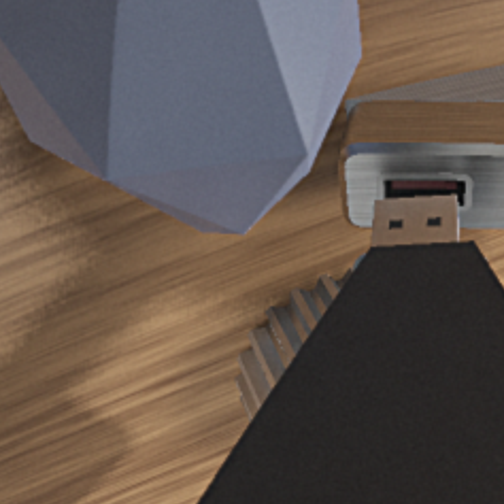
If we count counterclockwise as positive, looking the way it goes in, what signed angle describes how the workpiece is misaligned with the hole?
4°
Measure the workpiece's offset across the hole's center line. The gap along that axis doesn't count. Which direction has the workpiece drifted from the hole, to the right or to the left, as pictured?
It has drifted to the left.
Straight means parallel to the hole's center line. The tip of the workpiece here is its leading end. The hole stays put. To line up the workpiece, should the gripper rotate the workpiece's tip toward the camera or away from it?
Rotate the tip 6° away from the camera.
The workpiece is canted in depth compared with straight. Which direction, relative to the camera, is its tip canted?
Toward the camera
